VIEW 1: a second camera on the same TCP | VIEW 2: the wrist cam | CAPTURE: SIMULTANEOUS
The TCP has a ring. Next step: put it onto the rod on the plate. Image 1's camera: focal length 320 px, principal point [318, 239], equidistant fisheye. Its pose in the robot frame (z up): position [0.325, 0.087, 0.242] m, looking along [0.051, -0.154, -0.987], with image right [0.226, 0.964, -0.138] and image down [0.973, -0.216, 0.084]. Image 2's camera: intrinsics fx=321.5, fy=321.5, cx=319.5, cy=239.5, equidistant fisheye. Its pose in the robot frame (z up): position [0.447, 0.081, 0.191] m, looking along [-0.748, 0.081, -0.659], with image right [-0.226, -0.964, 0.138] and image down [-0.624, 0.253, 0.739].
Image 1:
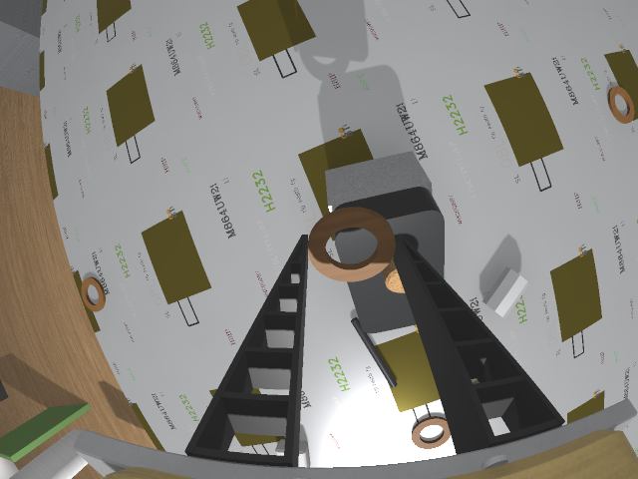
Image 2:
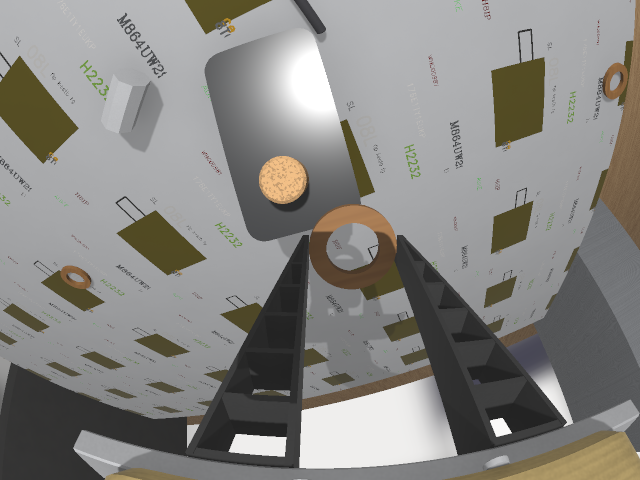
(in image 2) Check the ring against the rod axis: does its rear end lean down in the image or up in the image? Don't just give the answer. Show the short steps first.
Leading end at [352, 246]
10 mm back along its center line: [354, 254]
If it were straight, that would be at [354, 251]
The difference has a component of 2.2 px down in the image
At about 2.38 px/mm, that's 2.2 / 2.38 = 0.9 mm
Its rear end leans asin(0.9 / 10) = 5° that way, so its leading end points up in the image
Answer: Down

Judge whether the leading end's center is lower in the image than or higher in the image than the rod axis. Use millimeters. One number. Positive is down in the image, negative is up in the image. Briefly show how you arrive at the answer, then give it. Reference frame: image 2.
Leading end at [352, 246], rod at [281, 179]
Gap along the axis ≈ 1.9 mm
Pushed straight on, it lands at [352, 245]
Its miss has a component of 65.6 px down in the image
Scale that way ≈ 2.28 px/mm
Offset = 65.6 / 2.28 = 28.8 mm
Answer: 28.8

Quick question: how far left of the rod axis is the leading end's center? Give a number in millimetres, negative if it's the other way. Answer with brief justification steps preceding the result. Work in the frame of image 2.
Leading end at [352, 246], rod at [281, 179]
Gap along the axis ≈ 1.9 mm
Pushed straight on, it lands at [352, 245]
Its miss has a component of 70.6 px right
Scale that way ≈ 2.3 px/mm
Offset = 70.6 / 2.3 = 30.7 mm
Answer: -30.7

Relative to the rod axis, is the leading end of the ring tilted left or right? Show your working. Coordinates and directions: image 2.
Leading end at [352, 246]
10 mm back along its center line: [354, 254]
If it were straight, that would be at [354, 251]
The difference has a component of 0.7 px right
At about 2.44 px/mm, that's 0.7 / 2.44 = 0.3 mm
Its rear end leans asin(0.3 / 10) = 2° that way, so its leading end points left
Answer: Left
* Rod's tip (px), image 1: [405, 281]
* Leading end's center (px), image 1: [351, 243]
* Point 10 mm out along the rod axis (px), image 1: [409, 296]
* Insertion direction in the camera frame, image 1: [-0.03, -0.66, 0.75]
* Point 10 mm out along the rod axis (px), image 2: [278, 180]
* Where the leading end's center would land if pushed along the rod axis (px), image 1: [350, 241]

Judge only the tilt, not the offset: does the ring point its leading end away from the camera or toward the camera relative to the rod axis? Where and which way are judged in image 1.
Away

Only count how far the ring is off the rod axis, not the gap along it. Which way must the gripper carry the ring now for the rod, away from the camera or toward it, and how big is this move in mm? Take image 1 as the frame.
Away from the camera, 36.4 mm.

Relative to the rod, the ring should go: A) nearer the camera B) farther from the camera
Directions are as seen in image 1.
B
